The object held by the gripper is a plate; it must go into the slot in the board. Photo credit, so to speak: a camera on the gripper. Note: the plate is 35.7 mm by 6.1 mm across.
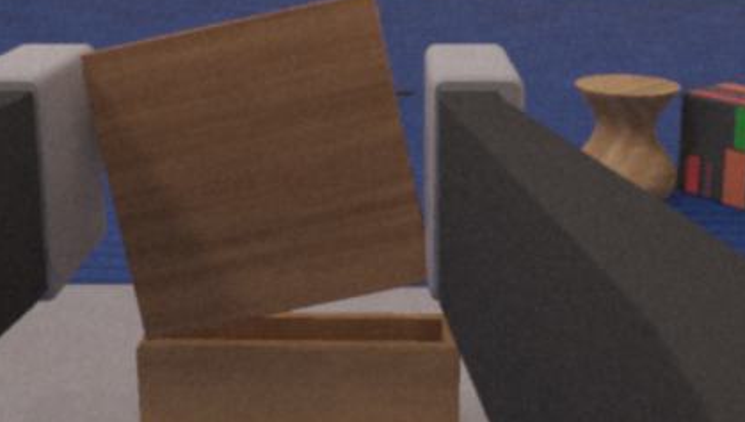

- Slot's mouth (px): (302,328)
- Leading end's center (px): (292,304)
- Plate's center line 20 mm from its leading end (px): (256,146)
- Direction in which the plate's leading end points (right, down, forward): [0.21, 0.97, 0.07]
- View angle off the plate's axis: 77°
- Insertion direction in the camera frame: [0.00, 0.98, 0.22]
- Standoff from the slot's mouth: 6.4 mm
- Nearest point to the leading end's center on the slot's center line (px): (301,282)
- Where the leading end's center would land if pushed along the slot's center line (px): (293,353)
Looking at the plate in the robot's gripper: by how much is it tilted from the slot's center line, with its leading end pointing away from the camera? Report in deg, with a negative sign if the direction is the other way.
-9
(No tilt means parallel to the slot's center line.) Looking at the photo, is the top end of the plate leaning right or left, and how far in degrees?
Left, 11°
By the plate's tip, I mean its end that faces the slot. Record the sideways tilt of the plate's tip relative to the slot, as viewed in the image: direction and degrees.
Right, 11°
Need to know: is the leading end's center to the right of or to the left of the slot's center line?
Left
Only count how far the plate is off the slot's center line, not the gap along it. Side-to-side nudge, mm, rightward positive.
1.2 mm
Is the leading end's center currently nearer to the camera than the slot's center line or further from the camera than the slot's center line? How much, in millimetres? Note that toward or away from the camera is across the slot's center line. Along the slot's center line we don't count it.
7.3 mm nearer
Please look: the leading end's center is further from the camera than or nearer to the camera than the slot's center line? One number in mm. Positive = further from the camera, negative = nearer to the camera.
-7.3
